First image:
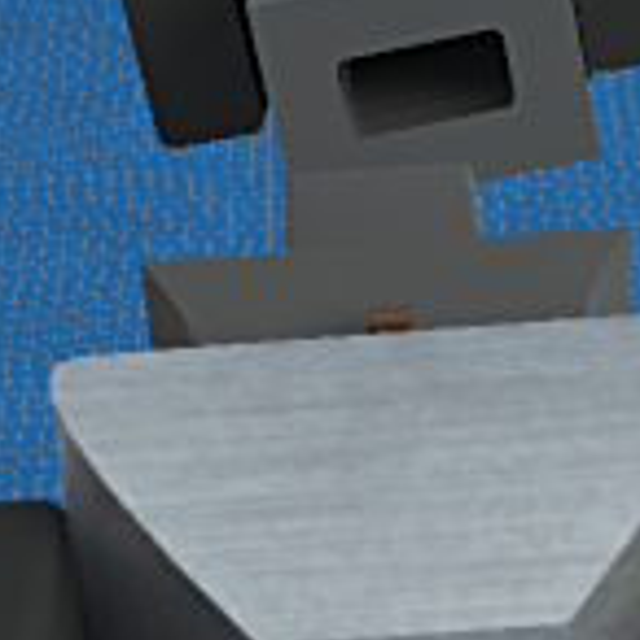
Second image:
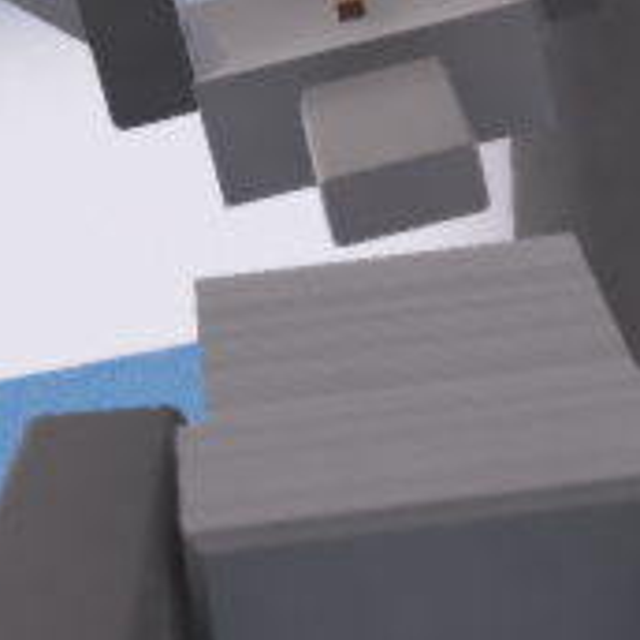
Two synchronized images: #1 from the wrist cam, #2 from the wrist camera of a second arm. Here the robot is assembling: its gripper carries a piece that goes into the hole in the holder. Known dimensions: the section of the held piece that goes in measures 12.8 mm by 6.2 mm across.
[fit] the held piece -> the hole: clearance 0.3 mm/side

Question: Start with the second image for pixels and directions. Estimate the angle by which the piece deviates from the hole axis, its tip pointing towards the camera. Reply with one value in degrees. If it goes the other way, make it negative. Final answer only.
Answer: 0

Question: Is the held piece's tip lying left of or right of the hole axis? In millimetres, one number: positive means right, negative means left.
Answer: 4.3

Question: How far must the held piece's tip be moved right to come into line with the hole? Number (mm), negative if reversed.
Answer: -4.3

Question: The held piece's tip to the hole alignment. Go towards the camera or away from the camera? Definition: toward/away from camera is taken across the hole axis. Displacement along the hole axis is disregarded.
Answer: away

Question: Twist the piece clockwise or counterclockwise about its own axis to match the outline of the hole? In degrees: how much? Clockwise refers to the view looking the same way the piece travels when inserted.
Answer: counterclockwise, 8°

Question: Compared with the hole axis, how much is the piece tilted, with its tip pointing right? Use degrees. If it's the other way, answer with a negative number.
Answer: 0
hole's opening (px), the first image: [426, 84]
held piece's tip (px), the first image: [381, 208]
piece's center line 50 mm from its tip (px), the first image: [407, 555]
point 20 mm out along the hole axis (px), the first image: [438, 173]
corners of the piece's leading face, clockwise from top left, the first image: [289, 175], [466, 161], [471, 240], [296, 253]
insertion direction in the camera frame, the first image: [-0.02, -0.44, 0.90]
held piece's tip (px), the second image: [405, 196]
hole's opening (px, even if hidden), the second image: [395, 380]
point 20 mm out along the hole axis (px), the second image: [364, 260]
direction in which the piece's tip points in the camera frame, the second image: [0.10, 0.41, -0.91]
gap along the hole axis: 28.1 mm
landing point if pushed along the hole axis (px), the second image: [454, 354]
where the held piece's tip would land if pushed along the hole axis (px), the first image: [371, 78]

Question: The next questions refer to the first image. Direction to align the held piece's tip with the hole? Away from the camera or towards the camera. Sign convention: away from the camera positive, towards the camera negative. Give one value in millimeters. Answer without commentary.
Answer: 1.0

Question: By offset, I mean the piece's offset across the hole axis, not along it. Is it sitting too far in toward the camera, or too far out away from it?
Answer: Too far in toward the camera
